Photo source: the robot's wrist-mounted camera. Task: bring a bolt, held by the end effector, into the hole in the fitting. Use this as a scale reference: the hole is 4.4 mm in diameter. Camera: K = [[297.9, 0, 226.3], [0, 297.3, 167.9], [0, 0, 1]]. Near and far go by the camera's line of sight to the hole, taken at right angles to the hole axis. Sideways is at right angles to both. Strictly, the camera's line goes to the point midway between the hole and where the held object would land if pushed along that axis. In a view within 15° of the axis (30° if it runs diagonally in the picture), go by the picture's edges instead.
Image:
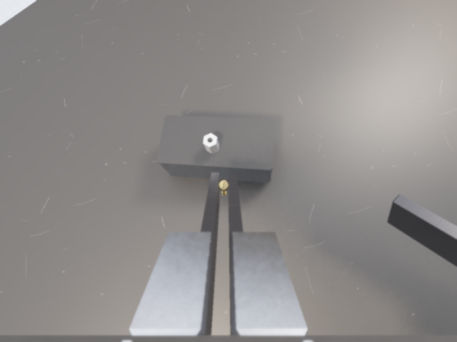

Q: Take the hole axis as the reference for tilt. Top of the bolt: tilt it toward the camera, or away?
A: Away
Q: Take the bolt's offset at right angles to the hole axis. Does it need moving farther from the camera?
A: Yes.
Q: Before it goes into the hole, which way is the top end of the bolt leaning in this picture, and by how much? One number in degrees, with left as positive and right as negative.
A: -5°
